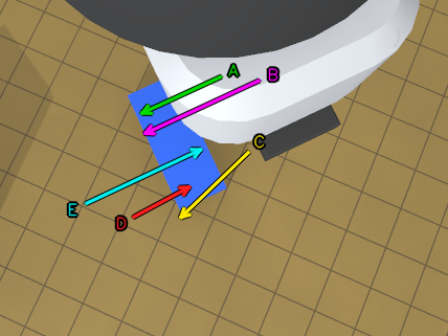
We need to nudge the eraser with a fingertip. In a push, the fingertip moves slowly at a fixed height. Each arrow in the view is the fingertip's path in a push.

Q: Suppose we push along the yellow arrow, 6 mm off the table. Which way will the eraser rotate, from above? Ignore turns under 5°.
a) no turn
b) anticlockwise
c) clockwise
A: c
